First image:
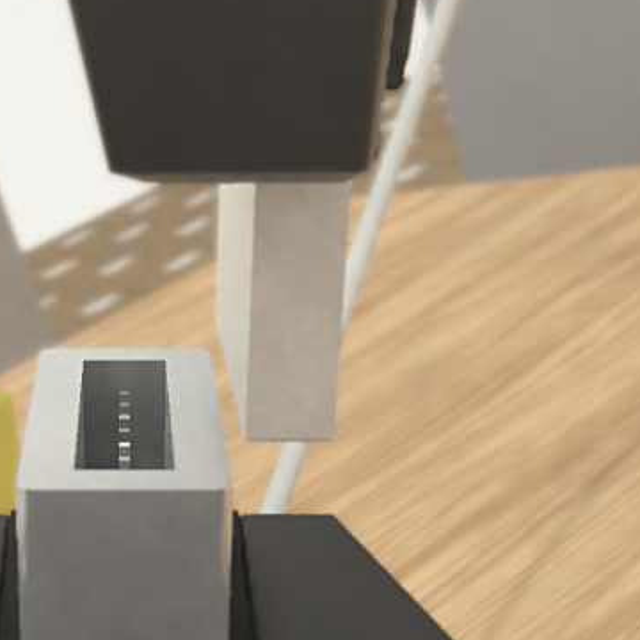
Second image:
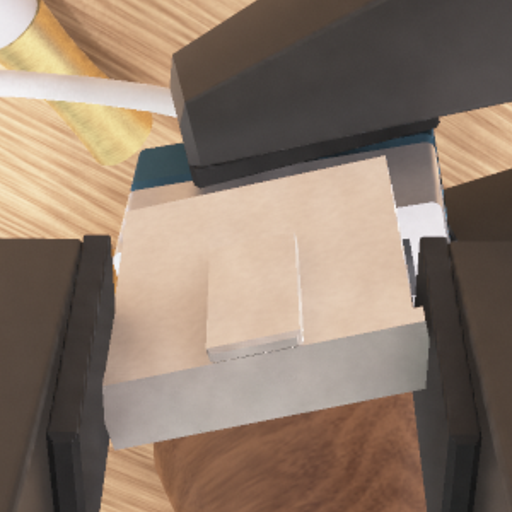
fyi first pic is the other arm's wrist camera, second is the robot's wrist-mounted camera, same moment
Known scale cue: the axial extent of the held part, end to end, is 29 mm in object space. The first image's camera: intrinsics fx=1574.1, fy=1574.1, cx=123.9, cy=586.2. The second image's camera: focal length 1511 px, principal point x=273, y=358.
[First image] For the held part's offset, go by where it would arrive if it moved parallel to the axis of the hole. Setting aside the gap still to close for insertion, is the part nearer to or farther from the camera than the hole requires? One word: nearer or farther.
farther

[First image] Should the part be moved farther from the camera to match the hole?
No

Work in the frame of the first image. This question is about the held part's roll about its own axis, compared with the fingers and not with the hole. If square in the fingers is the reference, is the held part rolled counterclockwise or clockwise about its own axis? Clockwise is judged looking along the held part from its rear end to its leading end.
counterclockwise

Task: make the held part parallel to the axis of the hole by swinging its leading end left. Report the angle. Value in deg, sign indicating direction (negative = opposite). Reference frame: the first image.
-0.3

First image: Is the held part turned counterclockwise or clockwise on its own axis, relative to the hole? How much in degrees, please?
counterclockwise, 1.5 degrees

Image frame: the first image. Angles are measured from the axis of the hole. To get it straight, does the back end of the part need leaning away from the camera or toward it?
Away from the camera

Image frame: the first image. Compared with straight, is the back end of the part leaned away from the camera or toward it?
Toward the camera
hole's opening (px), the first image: x=124, y=409
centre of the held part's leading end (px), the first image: x=268, y=378
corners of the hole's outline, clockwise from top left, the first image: x=83, y=360, x=165, y=360, x=175, y=470, x=73, y=470
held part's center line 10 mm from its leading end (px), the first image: x=275, y=232
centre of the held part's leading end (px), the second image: x=261, y=208
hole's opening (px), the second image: x=286, y=286
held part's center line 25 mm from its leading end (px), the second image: x=265, y=359
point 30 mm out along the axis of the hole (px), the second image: x=275, y=482
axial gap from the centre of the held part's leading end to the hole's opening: 2.1 mm
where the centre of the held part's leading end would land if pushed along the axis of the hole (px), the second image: x=262, y=197
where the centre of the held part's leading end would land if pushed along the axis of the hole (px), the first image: x=267, y=408
